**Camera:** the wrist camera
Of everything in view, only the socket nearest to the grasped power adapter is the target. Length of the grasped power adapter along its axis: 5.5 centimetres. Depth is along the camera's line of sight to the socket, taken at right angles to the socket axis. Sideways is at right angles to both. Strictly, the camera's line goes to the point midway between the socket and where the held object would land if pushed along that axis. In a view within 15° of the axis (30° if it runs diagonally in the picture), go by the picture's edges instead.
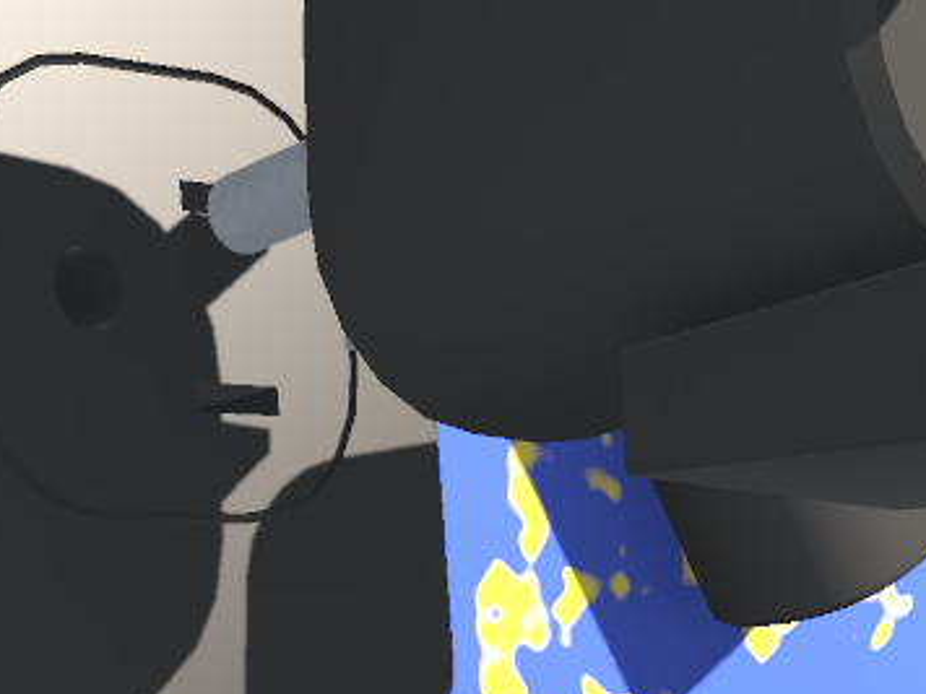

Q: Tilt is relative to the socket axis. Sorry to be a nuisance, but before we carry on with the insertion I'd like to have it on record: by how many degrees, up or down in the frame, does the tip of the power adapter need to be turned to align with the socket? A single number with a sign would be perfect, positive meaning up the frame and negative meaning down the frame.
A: +1.7°
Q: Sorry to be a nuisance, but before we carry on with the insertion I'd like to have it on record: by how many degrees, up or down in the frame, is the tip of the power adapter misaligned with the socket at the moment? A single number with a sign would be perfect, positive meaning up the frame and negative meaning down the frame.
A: -1.7°
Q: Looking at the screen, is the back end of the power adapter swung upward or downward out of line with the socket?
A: upward
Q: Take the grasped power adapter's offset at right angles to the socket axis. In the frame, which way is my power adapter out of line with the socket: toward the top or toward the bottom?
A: top
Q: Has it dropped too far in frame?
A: No
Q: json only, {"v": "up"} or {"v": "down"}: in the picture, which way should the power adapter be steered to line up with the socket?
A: {"v": "down"}
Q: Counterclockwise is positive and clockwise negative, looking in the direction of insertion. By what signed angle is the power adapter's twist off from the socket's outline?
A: -4.3°
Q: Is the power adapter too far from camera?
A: Yes
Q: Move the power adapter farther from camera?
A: No
